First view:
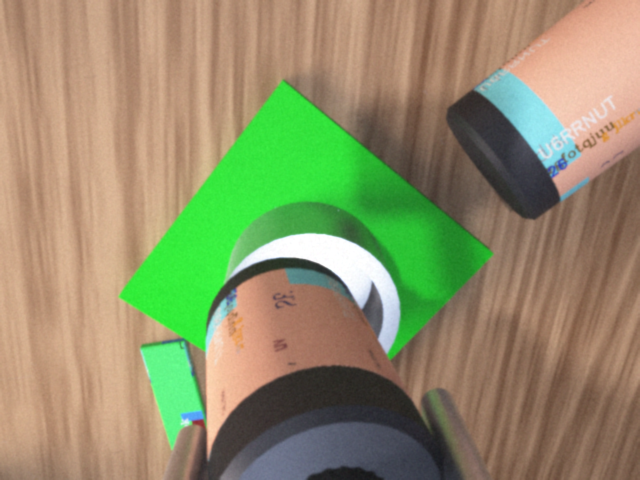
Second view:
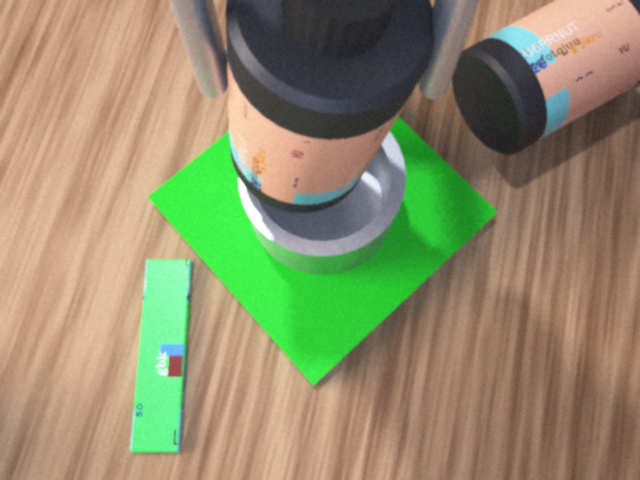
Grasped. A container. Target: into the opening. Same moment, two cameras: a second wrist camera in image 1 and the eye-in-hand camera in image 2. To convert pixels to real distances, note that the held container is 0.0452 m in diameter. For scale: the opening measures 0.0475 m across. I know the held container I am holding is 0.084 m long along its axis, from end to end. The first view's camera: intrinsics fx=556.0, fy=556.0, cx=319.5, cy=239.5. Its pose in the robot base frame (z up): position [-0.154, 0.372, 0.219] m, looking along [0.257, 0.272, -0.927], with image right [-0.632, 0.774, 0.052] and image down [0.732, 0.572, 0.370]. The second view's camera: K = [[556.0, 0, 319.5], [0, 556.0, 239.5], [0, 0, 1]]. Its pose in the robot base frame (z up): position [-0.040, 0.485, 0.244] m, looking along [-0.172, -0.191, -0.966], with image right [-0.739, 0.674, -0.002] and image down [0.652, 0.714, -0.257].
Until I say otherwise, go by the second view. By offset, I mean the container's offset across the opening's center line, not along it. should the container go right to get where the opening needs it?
yes

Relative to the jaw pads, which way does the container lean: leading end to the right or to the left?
Left

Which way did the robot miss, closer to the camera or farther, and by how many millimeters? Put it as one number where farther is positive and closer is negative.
+5.6 mm

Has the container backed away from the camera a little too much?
Yes

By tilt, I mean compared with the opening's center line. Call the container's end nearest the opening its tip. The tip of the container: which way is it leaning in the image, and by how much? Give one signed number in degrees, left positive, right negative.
8°
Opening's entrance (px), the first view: (309, 319)
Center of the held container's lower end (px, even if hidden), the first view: (282, 323)
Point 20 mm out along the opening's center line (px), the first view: (312, 354)
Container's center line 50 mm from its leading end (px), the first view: (313, 434)
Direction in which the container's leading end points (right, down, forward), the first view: [-0.20, -0.35, 0.92]
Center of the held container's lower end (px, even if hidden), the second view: (298, 149)
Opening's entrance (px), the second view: (322, 174)
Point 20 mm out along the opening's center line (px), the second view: (322, 150)
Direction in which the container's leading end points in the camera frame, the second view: [-0.14, 0.25, 0.96]
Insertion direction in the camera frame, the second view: [0.00, 0.26, 0.97]
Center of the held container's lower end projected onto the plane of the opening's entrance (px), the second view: (299, 160)
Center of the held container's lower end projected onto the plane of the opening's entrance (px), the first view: (282, 308)
